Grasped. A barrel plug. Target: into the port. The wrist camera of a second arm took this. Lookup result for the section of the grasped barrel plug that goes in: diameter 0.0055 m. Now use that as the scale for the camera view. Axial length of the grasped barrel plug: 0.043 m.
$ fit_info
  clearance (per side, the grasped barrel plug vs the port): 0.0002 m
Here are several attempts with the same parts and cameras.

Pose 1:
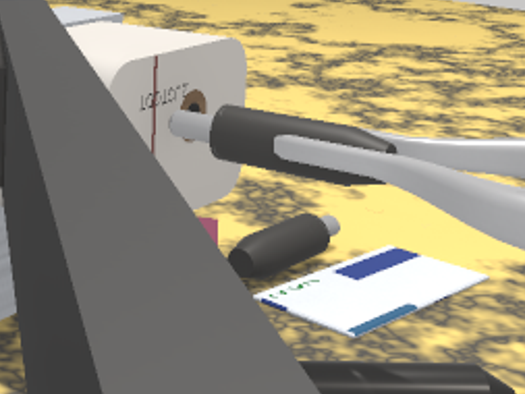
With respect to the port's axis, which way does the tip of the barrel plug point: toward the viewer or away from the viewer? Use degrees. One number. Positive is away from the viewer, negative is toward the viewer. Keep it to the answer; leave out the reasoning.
-0.6
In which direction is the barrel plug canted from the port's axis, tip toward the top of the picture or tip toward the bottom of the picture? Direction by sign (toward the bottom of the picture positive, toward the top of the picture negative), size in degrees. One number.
0.1
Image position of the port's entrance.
(192, 115)

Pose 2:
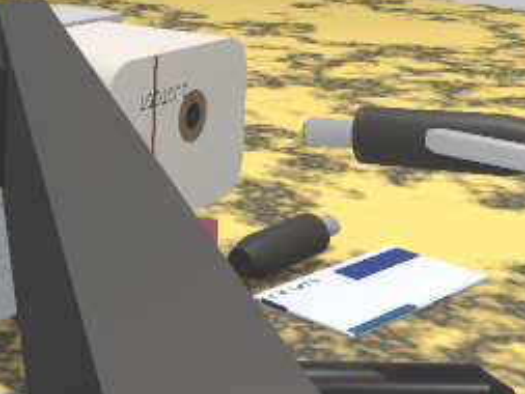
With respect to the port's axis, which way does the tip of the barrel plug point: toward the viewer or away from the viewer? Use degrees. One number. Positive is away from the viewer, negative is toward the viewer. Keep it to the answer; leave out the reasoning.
-0.5
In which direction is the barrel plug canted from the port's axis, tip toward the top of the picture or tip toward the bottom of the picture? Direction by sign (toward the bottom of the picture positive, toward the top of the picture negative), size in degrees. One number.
6.2
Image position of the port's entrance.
(192, 115)
